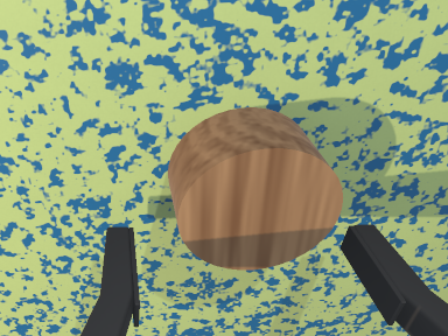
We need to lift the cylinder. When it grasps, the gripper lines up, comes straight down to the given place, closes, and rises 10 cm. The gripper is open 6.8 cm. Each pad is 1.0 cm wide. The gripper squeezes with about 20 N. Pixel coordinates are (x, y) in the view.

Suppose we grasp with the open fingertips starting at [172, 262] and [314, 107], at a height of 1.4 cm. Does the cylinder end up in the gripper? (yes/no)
yes
